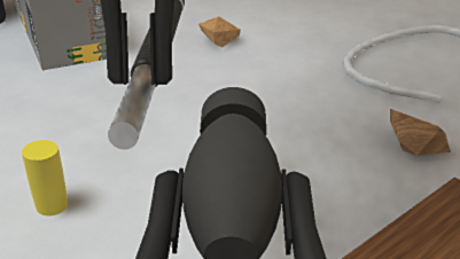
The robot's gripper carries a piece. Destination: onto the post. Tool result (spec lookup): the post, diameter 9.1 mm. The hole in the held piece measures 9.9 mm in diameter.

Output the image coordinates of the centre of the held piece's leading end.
(233, 114)
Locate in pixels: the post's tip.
(123, 136)
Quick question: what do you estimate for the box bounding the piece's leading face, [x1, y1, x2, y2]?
[201, 86, 265, 139]
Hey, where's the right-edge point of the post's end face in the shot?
(138, 139)
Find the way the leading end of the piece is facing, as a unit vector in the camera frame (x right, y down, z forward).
[0.01, -0.64, 0.77]
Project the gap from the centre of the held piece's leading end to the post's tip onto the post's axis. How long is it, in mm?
2.3 mm
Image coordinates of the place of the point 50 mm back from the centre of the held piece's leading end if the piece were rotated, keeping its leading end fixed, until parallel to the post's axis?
(231, 209)
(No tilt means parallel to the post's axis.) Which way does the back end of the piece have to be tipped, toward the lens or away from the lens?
Toward the lens
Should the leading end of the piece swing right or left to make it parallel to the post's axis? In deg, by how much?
right, 2 deg
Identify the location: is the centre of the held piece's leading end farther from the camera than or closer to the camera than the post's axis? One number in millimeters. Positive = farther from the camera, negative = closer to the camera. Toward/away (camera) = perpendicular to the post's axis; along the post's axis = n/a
-15.6
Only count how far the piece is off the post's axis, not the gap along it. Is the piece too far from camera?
No
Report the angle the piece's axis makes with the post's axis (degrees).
10 deg
